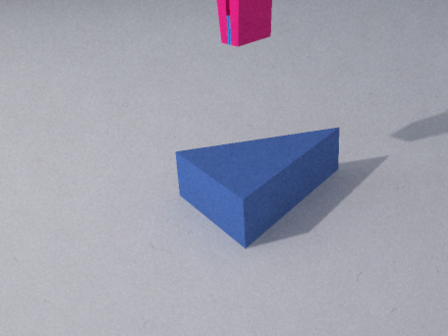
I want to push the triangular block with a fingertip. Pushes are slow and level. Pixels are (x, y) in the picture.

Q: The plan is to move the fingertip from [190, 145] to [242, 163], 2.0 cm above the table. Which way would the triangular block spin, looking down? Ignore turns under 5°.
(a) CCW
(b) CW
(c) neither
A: a
